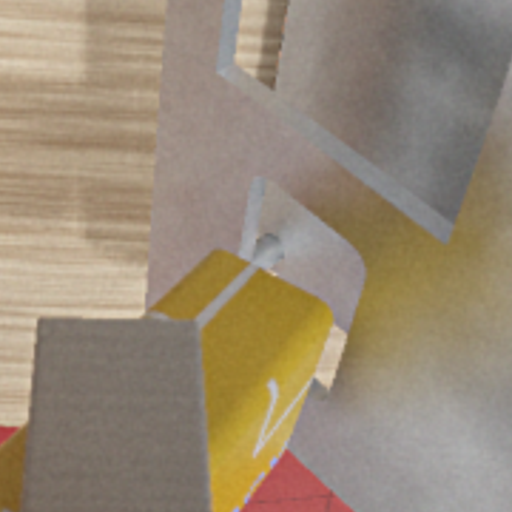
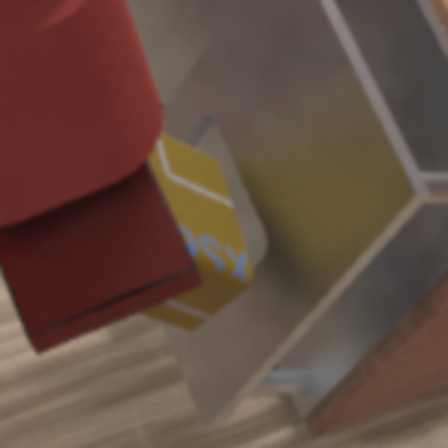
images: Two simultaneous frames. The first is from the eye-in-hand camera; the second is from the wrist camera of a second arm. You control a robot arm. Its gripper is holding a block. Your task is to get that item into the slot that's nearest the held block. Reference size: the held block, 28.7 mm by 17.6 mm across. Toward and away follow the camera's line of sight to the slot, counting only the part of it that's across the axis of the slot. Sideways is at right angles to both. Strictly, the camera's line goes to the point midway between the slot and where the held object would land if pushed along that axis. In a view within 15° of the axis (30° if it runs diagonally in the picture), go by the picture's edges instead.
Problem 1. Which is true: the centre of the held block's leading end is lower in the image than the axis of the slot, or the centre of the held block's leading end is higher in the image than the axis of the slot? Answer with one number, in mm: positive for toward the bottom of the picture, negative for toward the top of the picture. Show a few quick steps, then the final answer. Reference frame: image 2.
Leading end at [202, 244], slot at [214, 209]
Gap along the axis ≈ 6.1 mm
Pushed straight in, it lands at [230, 244]
Its miss has a component of 35.4 px toward the bottom of the picture
Scale that way ≈ 5.68 px/mm
Offset = 35.4 / 5.68 = 6.2 mm
=> +6.2

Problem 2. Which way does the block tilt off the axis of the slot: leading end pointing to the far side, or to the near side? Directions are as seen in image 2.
far side

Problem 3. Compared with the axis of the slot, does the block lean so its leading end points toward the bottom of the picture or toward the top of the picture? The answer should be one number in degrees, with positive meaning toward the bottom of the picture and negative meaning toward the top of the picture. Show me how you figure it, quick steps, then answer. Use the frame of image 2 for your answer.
Leading end at [202, 244]
10 mm back along its center line: [160, 227]
If it were straight, that would be at [153, 245]
The difference has a component of 18.4 px toward the top of the picture
At about 5.92 px/mm, that's 18.4 / 5.92 = 3.1 mm
Its back end leans asin(3.1 / 10) = 18° that way, so its leading end points toward the bottom of the picture
=> +18

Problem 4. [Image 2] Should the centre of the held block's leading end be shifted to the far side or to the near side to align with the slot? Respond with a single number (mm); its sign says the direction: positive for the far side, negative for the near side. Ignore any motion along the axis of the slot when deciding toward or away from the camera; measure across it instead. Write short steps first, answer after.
Image 2: leading end at [202, 244], slot at [214, 209]
Image 1: leading end at [248, 357], slot at [290, 295]
Let g be the gap along the axis, d the offset away from image 2's camera, and s the offset downward in image 2
s ≈ 6.2 mm
In image 2 it looks 2.2 mm out along the axis: 0.81 g + 0.59 d - 0.01 s = 2.2
In image 1 it looks 3.5 mm across the axis (down is positive): -0.99 d - 0.17 s = 3.5
Solving: g = 6.1 mm, d = -4.6 mm
=> +4.6

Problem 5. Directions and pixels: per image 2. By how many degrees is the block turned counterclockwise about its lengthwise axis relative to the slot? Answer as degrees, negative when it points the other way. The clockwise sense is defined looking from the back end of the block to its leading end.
+1

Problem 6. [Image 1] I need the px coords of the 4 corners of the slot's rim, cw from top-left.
[253, 166], [370, 260], [323, 409], [227, 322]

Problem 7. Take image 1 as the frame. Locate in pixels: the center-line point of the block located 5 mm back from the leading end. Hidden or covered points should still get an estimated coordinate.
[229, 379]

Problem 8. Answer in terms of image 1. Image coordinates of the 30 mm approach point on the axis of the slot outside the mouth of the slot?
[98, 422]

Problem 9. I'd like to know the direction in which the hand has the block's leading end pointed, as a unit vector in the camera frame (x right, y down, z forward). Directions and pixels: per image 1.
[0.50, -0.39, 0.77]

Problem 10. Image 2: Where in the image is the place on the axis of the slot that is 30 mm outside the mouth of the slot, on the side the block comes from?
[67, 208]

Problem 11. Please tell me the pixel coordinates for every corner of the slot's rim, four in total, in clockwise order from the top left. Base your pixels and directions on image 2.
[209, 109], [271, 246], [220, 308], [161, 174]

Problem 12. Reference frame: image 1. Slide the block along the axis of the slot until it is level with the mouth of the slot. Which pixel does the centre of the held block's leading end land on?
[282, 333]

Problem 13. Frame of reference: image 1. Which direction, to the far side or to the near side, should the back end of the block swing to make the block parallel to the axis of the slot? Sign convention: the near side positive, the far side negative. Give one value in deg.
-17
